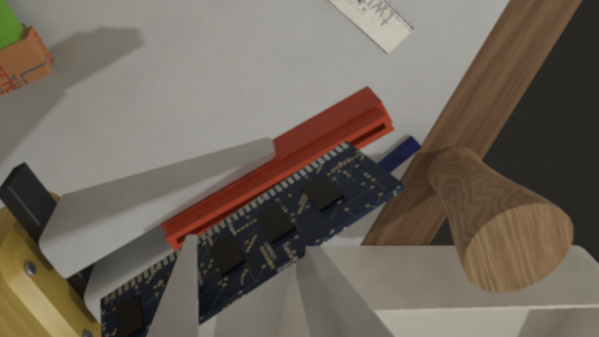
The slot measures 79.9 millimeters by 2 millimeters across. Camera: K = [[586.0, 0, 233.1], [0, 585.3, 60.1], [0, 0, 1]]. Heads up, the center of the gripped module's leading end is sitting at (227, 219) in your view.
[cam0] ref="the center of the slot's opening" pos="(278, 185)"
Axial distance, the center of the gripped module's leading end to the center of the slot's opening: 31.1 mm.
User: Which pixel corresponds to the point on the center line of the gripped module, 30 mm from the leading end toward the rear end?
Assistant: (257, 278)

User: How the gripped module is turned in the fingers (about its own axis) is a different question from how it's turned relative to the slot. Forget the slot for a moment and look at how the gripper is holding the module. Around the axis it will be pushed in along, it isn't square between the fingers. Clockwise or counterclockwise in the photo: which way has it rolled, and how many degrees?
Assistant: counterclockwise, 30 degrees

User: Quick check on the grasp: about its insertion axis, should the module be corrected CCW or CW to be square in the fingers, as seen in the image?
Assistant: CW

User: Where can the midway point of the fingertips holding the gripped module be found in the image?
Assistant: (247, 254)

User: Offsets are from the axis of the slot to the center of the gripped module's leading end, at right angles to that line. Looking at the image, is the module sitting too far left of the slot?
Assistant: Yes

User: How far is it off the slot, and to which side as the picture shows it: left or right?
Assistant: 17 mm to the left

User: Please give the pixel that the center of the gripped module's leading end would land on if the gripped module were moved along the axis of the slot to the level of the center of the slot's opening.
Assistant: (221, 168)

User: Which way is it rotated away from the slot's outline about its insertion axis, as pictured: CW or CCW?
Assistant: CW

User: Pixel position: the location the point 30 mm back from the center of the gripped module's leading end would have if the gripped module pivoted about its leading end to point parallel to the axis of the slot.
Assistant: (236, 290)

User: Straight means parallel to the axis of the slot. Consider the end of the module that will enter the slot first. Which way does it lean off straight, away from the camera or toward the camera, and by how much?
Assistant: Away from the camera, 3°

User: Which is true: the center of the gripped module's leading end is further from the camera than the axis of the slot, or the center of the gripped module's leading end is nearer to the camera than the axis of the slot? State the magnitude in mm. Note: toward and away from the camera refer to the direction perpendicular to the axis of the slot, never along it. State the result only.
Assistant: Nearer, 10 mm

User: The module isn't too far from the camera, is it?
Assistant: No, it isn't.

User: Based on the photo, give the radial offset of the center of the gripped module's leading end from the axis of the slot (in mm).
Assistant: 20 mm
